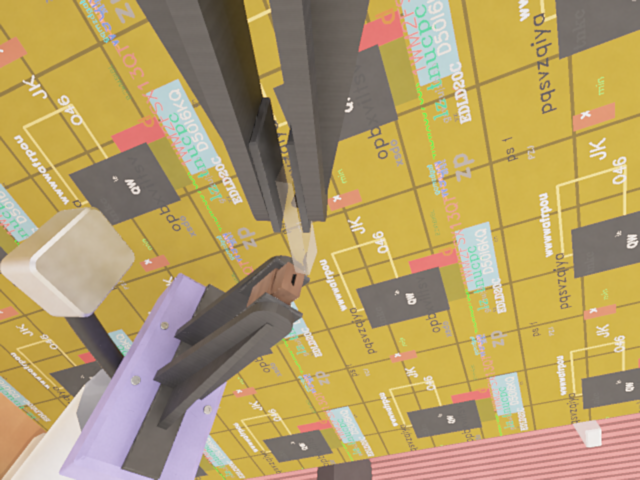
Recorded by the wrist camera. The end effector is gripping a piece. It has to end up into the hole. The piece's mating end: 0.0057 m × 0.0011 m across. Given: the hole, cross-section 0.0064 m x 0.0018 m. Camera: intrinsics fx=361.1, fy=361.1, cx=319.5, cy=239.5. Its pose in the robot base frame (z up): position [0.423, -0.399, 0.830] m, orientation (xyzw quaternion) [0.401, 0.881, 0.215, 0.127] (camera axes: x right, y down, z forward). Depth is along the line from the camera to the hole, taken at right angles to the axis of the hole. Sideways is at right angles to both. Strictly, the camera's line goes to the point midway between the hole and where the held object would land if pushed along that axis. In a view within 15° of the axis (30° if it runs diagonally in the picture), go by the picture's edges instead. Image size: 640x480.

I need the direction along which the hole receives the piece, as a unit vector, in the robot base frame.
[0.97, 0.00, -0.25]
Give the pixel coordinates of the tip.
(308, 271)
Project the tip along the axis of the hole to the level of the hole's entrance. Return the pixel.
(296, 280)
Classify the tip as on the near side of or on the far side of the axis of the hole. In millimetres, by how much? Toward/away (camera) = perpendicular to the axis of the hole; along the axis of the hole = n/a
Far side, 0.6 mm
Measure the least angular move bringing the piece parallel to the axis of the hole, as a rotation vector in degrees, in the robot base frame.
[-10, -15, -38]
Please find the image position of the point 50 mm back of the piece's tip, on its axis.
(289, 174)
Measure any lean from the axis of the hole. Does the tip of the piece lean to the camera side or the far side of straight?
It leans to the far side, by 33°.
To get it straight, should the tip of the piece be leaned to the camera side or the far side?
Lean it 33° to the camera side.
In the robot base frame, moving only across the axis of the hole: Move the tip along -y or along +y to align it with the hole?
-y
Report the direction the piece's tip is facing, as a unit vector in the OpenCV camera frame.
[0.07, 0.59, 0.80]
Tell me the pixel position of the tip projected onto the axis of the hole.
(305, 269)
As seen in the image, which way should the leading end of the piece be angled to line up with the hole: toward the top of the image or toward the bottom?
top
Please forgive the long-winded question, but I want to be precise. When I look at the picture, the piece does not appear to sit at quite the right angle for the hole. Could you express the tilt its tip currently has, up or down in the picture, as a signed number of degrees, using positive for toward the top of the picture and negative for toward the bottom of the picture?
-29°
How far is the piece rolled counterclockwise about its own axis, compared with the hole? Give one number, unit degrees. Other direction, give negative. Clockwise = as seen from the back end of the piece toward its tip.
-4
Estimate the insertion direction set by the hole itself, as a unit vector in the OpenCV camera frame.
[-0.61, 0.51, 0.60]
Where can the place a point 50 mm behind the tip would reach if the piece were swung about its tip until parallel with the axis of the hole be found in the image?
(407, 194)
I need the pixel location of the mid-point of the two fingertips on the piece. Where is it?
(295, 209)
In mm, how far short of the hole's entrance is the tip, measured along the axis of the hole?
8.1 mm
